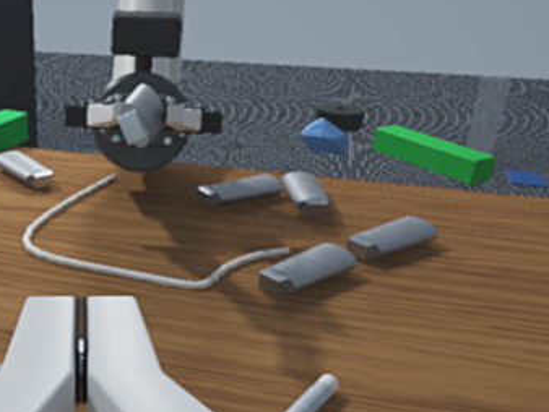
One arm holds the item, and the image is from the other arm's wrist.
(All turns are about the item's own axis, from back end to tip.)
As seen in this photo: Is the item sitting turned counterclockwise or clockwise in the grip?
counterclockwise
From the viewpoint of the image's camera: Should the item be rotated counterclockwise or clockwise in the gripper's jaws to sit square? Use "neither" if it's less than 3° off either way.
clockwise
